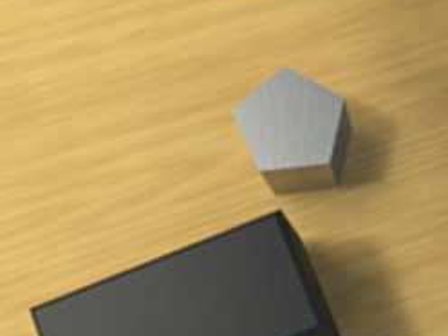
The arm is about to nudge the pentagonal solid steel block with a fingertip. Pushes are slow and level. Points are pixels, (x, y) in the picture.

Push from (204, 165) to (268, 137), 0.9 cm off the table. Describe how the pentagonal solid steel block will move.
It slides, and turns clockwise by about 5° (seen from above).
